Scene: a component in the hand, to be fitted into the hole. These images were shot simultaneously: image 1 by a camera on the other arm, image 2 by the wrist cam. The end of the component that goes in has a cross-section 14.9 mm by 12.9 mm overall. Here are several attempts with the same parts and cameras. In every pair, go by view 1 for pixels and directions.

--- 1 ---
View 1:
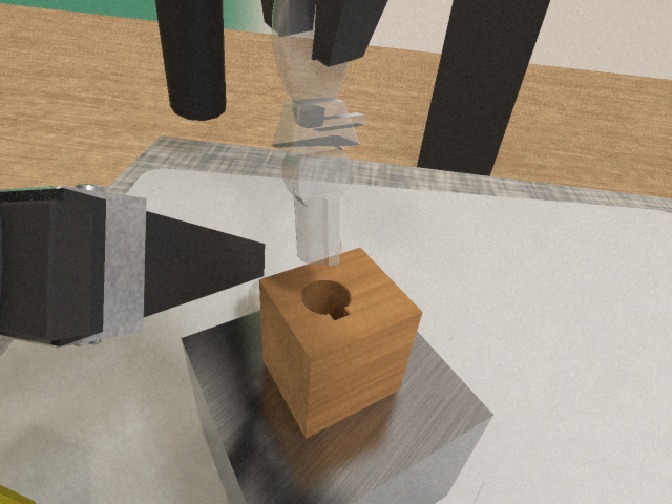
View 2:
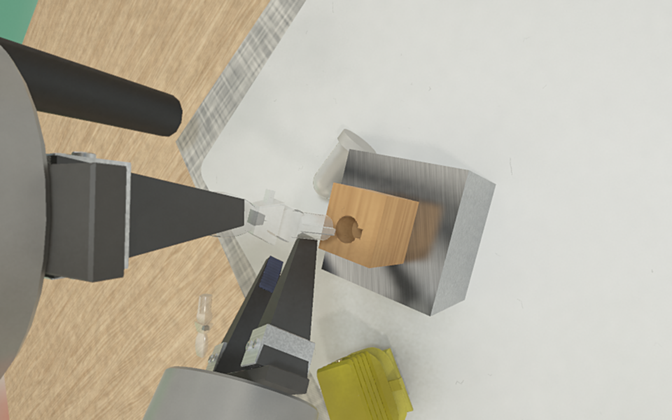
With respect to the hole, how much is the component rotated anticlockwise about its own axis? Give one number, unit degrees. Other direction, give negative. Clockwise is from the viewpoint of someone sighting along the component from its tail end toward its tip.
-1
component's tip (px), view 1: [319, 254]
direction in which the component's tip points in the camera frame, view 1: [0.01, 0.88, 0.47]

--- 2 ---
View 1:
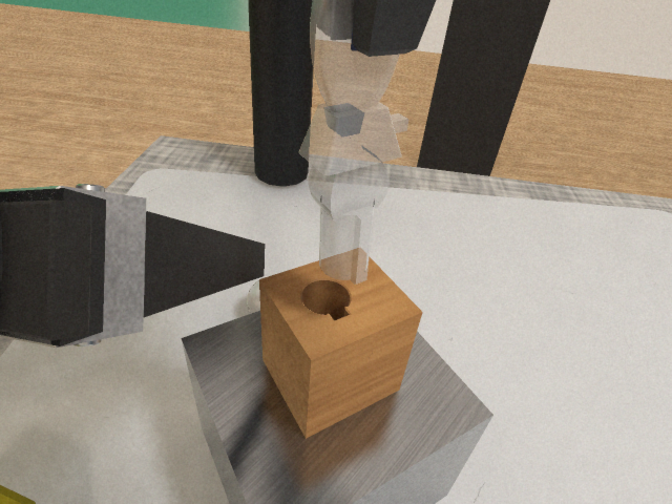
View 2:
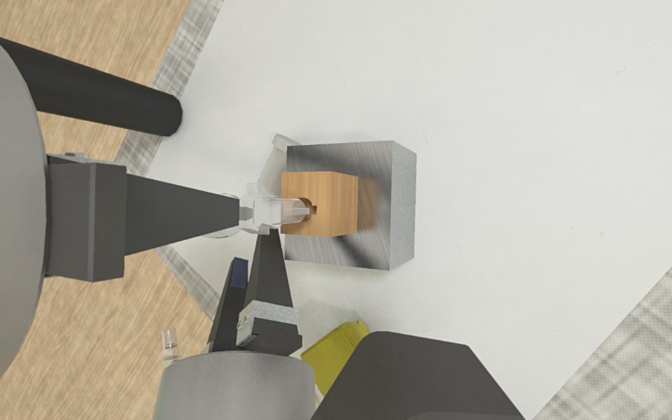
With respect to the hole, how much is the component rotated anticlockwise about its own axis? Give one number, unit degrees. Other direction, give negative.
0
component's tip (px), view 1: [343, 264]
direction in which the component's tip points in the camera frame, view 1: [-0.04, 0.78, 0.62]
